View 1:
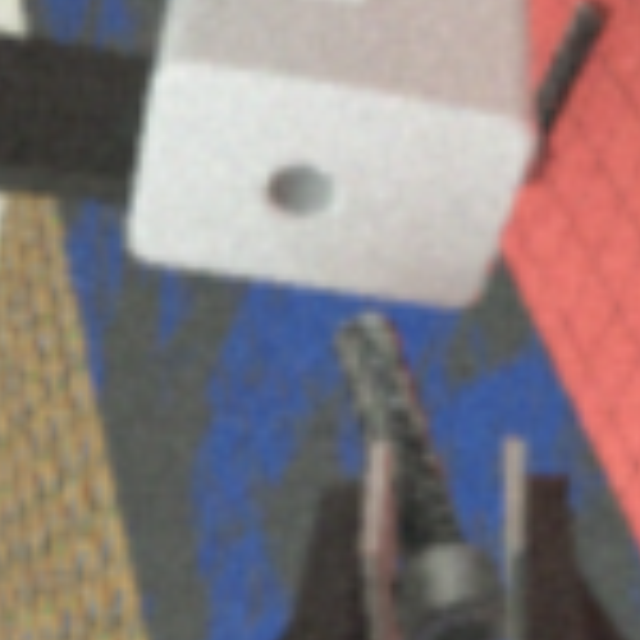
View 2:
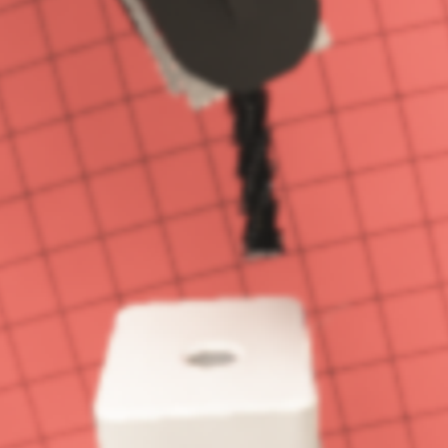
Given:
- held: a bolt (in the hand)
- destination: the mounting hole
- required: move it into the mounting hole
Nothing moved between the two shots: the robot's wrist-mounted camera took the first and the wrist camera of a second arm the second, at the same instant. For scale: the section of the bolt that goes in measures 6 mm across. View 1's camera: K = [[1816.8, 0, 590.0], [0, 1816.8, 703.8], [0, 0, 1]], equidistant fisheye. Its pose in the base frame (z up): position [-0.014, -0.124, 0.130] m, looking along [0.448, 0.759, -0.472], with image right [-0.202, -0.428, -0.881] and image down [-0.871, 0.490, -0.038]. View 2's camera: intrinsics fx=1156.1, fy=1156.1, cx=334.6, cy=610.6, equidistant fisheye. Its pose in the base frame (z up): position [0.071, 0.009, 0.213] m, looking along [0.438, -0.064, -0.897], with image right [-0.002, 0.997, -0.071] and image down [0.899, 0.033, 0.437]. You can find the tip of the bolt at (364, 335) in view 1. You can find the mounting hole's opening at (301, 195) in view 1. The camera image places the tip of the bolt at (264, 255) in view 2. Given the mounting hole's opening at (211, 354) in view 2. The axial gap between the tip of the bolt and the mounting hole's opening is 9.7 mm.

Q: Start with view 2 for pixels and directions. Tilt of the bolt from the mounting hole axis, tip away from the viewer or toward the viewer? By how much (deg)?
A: toward, 14°
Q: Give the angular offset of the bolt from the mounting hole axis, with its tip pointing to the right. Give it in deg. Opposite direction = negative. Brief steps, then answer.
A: Tip at (264, 255)
10 mm back along its center line: (255, 174)
If it were straight, that would be at (261, 176)
The difference has a component of 4.7 px to the left
At about 8.38 px/mm, that's 4.7 / 8.38 = 0.6 mm
Its rear end leans asin(0.6 / 10) = 3° that way, so its tip points to the right
So: 3
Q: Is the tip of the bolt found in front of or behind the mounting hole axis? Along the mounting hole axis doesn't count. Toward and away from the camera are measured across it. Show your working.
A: View 2: tip at (264, 255), mounting hole at (211, 354)
View 1: tip at (364, 335), mounting hole at (301, 195)
Let g be the gap along the axis, d the offset away from view 2's camera, and s the offset to the right in view 2
s ≈ 6.9 mm
In view 2 it looks 11.8 mm out along the axis: 0.92 g + 0.39 d - 0.01 s = 11.8
In view 1 it looks 6.8 mm across the axis (right is positive): 1.0 d - 0.1 s = 6.8
Solving: g = 9.7 mm, d = 7.5 mm
So: behind
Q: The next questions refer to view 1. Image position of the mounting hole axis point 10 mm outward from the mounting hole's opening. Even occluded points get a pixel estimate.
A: (294, 272)
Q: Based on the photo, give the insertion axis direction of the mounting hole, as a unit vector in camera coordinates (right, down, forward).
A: [-0.05, -0.85, 0.52]
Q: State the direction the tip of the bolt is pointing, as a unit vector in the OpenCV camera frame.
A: [-0.30, -0.82, 0.49]
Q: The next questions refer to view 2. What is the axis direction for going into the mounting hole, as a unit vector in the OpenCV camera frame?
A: [0.01, 0.81, 0.59]
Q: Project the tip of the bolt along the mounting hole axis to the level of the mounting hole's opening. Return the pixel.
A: (266, 328)
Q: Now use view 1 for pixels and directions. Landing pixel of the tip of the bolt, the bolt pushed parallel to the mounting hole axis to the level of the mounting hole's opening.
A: (368, 260)
